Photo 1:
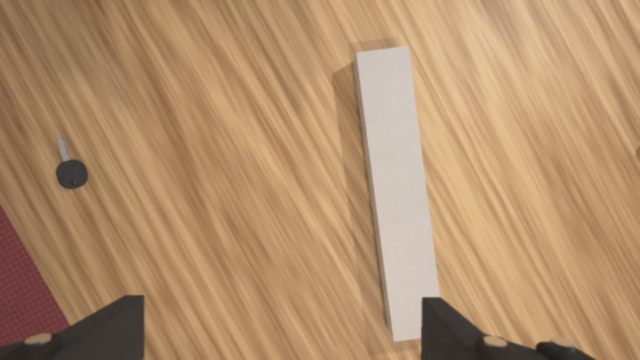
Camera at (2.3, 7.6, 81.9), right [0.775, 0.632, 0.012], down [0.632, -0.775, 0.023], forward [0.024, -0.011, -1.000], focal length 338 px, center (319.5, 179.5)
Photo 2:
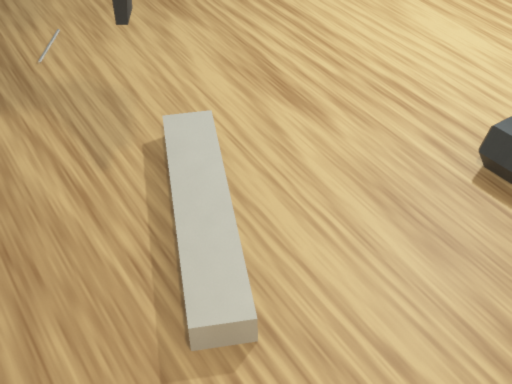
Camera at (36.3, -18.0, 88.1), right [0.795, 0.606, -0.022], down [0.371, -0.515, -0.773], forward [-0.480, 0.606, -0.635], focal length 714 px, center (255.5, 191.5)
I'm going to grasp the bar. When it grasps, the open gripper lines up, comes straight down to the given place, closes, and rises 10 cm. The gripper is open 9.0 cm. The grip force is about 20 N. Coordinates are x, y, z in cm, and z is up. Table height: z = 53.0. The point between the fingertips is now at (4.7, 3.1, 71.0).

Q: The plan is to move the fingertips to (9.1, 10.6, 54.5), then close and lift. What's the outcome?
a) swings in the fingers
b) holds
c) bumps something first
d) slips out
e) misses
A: b

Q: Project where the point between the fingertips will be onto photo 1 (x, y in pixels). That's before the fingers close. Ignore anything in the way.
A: (403, 196)

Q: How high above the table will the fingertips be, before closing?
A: 1.5 cm

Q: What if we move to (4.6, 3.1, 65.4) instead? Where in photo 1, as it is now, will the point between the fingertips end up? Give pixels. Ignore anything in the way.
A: (292, 273)

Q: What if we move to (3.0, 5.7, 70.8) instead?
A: (295, 231)
